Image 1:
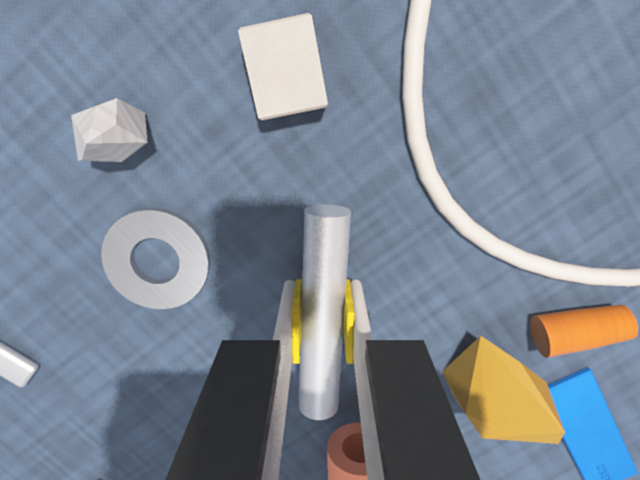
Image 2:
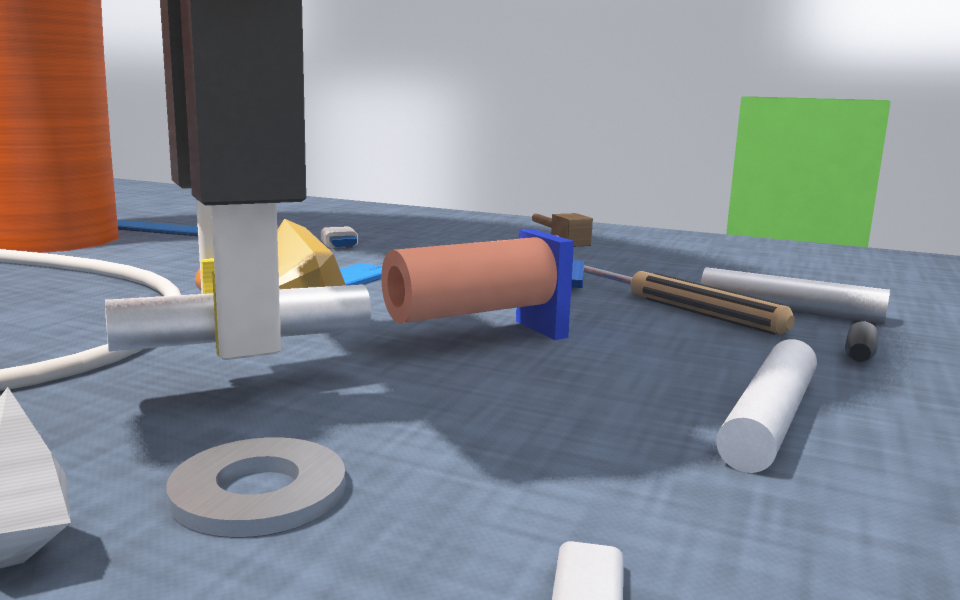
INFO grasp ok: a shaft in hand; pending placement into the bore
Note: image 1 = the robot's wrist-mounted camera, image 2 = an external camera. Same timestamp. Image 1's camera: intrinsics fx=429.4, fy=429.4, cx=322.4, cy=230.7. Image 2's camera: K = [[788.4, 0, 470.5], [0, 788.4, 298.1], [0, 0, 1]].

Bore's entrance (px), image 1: (361, 447)
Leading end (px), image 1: (318, 405)
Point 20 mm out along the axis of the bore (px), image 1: (361, 402)
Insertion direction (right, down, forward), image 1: [0.02, 0.95, 0.30]
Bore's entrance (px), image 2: (395, 286)
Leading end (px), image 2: (363, 307)
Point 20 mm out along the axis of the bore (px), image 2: (340, 292)
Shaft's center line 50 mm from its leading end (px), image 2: (197, 319)
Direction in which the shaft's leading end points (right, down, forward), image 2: [0.90, -0.06, 0.43]
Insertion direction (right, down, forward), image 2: [0.87, -0.11, 0.48]
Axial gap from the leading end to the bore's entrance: 18.3 mm
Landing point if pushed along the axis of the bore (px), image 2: (415, 300)
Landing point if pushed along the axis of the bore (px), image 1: (319, 445)

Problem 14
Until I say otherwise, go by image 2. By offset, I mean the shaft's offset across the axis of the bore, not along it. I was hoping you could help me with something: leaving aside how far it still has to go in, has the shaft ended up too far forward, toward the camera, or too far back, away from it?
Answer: forward

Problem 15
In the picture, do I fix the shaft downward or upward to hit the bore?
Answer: Fix it upward in the picture.

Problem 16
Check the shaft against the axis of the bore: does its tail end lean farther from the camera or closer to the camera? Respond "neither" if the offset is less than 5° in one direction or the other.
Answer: neither

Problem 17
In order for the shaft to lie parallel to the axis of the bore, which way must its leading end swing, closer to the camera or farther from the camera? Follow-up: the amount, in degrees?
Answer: Farther, 3°

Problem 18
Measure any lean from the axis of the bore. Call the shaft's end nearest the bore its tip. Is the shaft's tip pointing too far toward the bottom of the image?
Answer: Yes

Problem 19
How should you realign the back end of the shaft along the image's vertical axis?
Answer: Tilt it down

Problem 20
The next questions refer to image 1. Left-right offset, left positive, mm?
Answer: 15.6 mm
